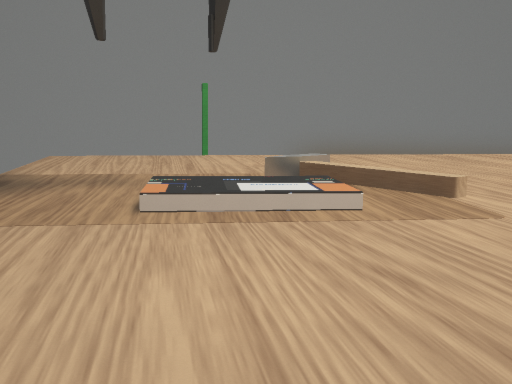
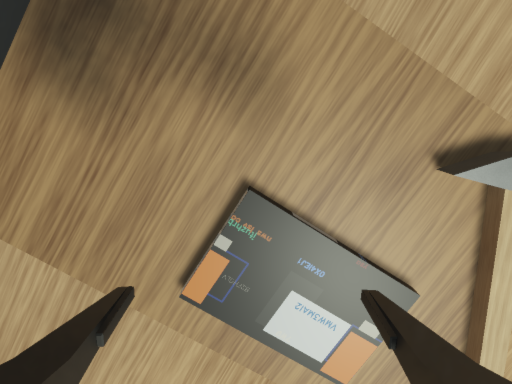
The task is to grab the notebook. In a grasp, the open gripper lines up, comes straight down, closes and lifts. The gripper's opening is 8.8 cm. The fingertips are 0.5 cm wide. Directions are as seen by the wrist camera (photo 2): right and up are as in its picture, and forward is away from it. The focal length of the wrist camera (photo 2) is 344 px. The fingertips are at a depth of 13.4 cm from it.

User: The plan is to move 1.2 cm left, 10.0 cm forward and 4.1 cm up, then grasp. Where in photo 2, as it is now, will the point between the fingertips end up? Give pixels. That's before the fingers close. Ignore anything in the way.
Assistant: (234, 189)

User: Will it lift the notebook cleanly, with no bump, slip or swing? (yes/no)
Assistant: no

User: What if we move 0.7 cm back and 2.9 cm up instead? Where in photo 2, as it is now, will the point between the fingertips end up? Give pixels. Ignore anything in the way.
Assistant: (248, 220)

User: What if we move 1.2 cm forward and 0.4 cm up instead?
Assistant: (249, 274)
